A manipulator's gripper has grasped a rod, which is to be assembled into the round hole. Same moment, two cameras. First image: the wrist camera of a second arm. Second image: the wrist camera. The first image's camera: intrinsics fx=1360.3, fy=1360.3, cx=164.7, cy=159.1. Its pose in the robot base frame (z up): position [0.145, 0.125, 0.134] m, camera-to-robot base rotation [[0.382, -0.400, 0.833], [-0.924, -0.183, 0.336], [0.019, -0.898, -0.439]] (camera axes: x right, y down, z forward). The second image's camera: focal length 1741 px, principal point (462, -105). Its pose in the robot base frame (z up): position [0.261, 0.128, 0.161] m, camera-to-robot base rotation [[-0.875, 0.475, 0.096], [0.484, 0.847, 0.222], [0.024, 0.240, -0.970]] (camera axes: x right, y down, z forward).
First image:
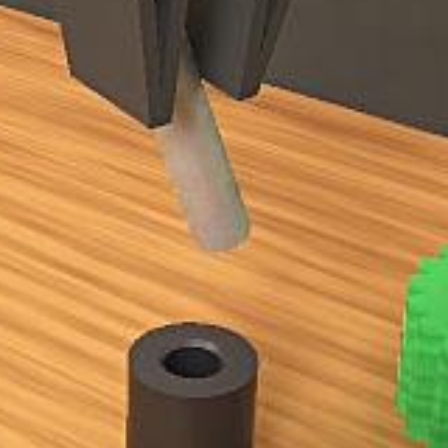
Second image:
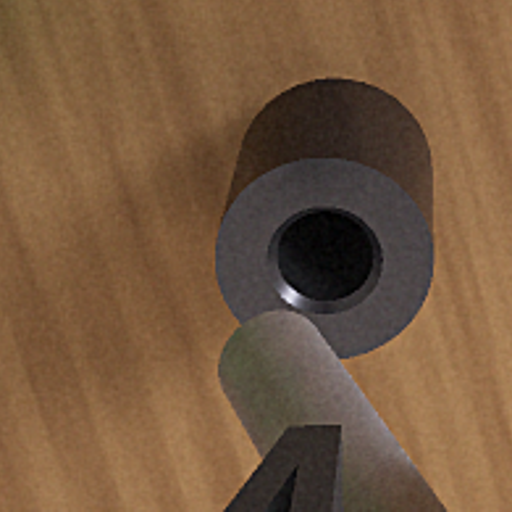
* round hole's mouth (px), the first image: (192, 358)
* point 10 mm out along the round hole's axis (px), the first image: (194, 300)
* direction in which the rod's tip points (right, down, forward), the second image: [-0.40, -0.23, 0.89]
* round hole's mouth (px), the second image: (324, 260)
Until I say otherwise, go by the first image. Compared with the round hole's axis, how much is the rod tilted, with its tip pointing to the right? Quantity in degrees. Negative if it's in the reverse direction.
17
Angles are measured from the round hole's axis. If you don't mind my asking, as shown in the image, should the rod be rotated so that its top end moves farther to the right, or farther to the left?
Its top end should move 17° farther to the right.
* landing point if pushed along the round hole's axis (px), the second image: (291, 240)
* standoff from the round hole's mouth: 21.2 mm
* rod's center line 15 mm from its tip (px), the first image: (193, 151)
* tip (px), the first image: (222, 231)
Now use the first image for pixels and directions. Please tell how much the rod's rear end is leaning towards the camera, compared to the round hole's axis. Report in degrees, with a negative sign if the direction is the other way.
15
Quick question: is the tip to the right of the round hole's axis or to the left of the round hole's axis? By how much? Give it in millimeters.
3.5 mm right
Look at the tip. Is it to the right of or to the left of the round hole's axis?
right
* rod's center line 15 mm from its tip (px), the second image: (337, 464)
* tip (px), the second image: (271, 361)
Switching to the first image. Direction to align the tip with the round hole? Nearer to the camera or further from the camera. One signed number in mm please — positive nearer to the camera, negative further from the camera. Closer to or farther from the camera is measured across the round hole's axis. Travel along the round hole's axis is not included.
0.4
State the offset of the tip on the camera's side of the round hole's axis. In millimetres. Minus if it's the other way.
-0.4
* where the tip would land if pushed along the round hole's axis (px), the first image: (216, 357)
